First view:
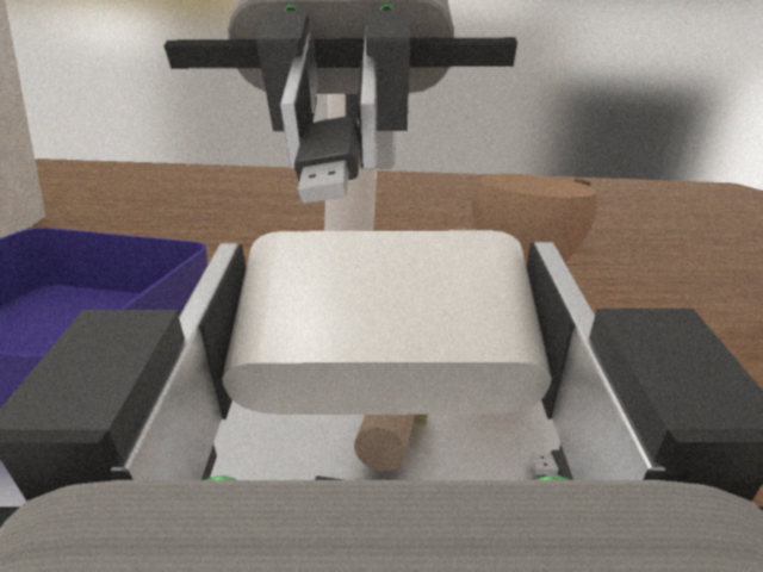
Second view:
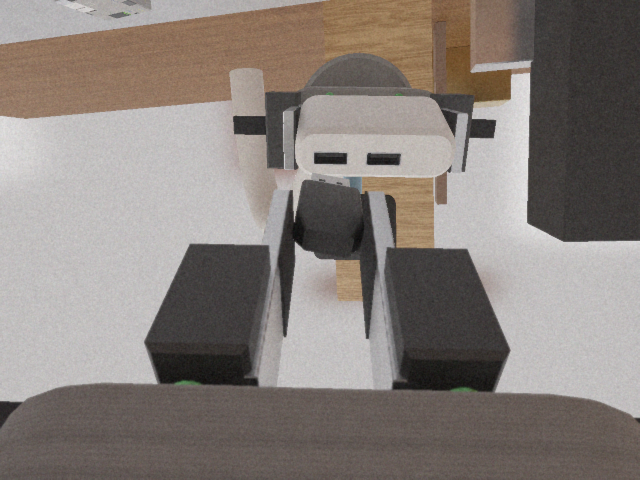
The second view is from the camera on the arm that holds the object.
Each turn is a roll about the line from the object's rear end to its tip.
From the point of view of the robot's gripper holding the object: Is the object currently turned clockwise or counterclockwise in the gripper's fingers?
clockwise

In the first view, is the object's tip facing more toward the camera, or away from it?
toward

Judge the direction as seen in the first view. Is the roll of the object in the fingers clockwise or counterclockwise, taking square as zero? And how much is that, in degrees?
counterclockwise, 10°
